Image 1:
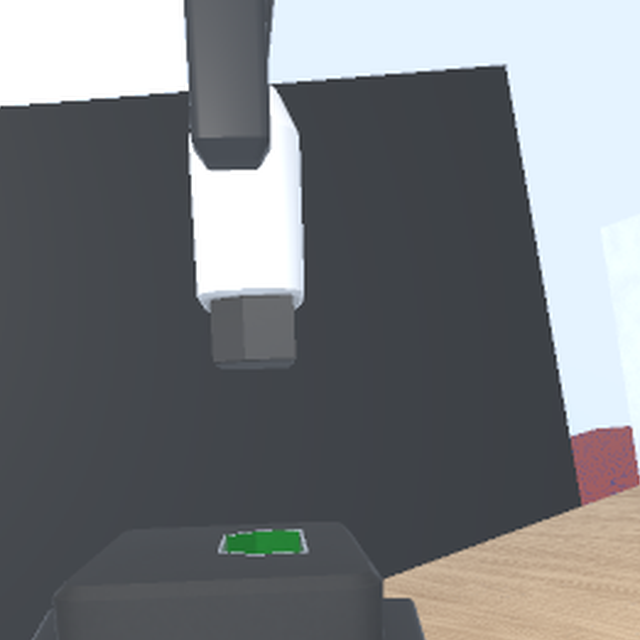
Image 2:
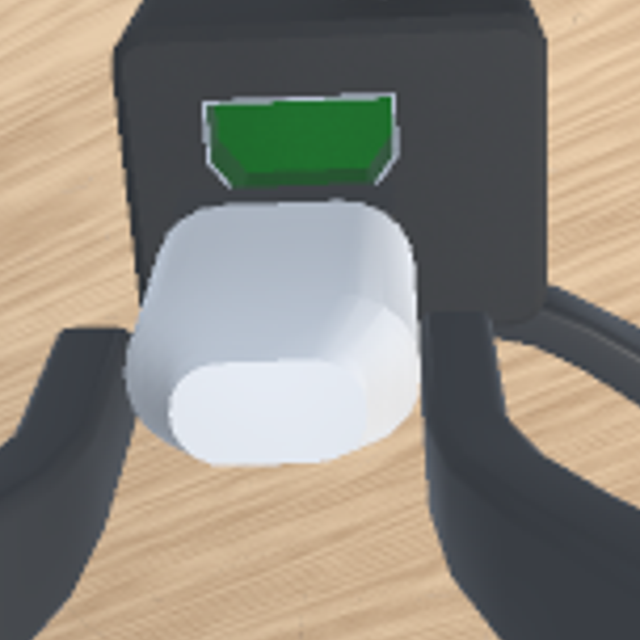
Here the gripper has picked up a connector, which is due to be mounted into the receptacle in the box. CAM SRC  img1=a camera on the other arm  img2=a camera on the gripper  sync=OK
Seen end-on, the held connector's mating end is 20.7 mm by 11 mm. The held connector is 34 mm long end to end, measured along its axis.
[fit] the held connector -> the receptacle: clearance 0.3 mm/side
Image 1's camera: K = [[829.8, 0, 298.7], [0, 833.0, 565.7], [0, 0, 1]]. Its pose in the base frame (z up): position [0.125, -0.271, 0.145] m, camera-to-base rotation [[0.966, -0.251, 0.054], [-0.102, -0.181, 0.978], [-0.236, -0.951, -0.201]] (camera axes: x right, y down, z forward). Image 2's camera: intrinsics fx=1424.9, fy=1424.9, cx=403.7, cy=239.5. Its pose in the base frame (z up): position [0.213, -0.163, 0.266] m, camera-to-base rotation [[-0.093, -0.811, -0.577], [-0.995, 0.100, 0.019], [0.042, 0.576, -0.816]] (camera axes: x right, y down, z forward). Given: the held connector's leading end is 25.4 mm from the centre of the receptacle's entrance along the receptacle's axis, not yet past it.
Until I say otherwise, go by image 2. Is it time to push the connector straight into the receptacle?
Yes. It's lined up and straight, so slide it straight in.
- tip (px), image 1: [254, 365]
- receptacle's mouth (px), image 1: [262, 541]
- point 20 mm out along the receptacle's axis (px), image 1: [256, 404]
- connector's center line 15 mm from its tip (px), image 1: [249, 254]
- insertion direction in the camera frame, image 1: [0.04, 0.98, 0.19]
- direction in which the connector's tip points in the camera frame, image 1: [0.04, 0.98, 0.19]
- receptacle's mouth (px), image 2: [301, 148]
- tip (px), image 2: [290, 236]
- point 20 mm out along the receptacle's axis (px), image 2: [293, 215]
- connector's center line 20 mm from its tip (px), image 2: [279, 328]
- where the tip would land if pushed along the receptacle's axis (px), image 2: [301, 148]
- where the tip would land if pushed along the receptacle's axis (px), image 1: [262, 541]
